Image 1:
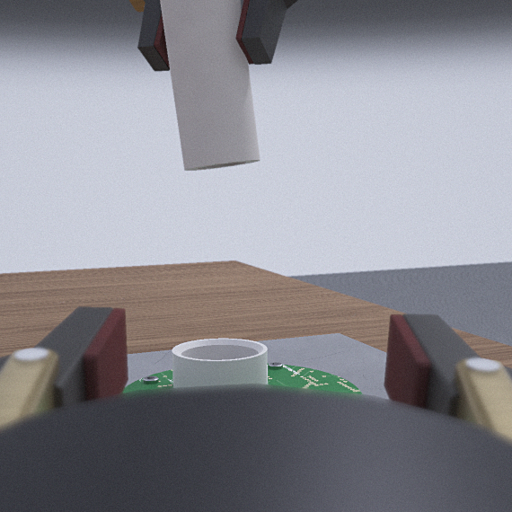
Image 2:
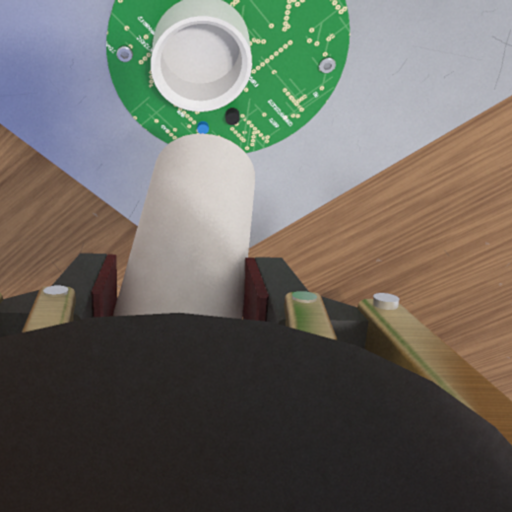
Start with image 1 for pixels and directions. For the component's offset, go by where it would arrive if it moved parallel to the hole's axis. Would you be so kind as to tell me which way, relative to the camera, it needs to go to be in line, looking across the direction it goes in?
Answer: Toward the camera

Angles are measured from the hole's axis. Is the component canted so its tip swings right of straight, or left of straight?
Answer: Right

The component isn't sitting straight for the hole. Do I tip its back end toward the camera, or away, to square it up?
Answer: Toward

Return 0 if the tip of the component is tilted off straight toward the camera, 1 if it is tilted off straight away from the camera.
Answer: 0

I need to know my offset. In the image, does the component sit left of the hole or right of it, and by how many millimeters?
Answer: Right of it, 2.3 mm

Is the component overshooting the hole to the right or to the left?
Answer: right

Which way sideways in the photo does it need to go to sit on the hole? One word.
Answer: left
